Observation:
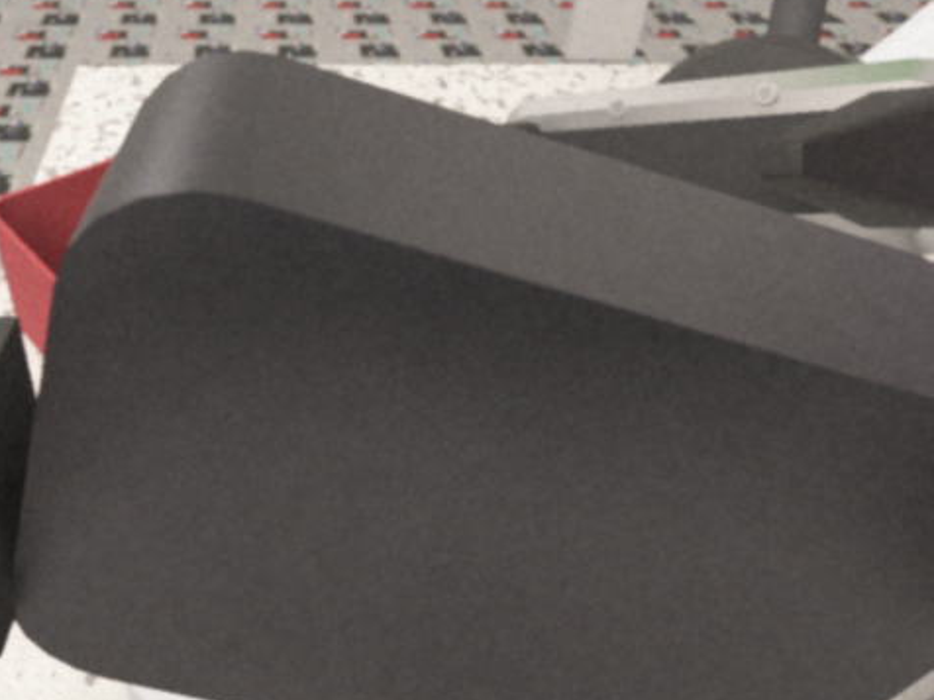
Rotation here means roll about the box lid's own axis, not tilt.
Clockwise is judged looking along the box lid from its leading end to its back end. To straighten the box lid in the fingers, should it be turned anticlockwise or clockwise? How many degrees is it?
Clockwise, 16°
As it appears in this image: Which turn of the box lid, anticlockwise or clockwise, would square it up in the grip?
Anticlockwise
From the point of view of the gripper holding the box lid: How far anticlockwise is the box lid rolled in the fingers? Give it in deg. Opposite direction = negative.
-16
